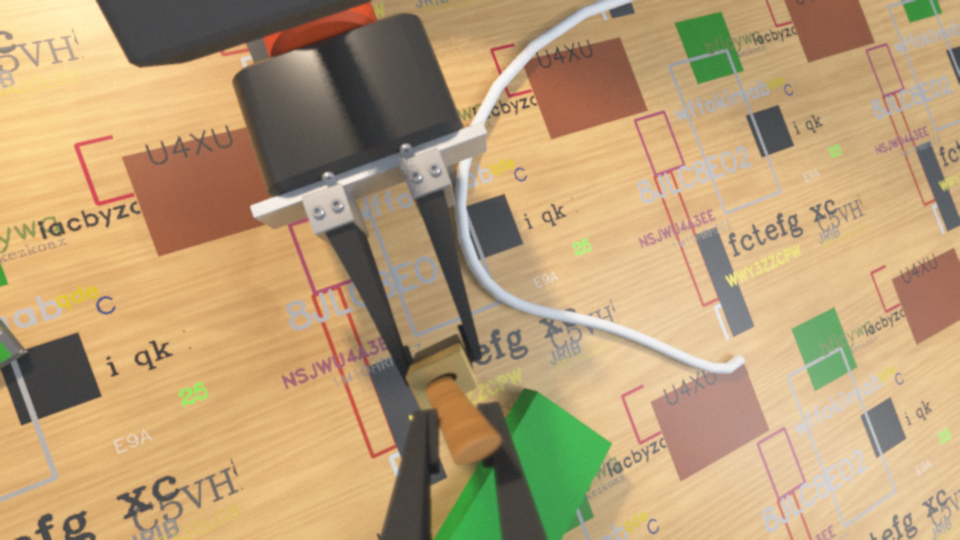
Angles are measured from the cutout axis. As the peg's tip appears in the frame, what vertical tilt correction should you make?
Tip tilted up

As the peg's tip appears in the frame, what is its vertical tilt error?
Tip tilted down

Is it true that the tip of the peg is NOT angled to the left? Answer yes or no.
no

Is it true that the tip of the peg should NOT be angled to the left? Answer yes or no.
yes

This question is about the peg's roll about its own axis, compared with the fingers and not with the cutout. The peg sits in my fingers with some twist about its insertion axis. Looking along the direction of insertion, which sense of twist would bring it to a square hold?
Clockwise

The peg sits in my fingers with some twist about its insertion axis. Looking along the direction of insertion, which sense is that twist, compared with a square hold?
Counterclockwise

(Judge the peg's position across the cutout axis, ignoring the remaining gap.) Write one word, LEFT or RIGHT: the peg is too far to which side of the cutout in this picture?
LEFT

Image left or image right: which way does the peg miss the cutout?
Image left
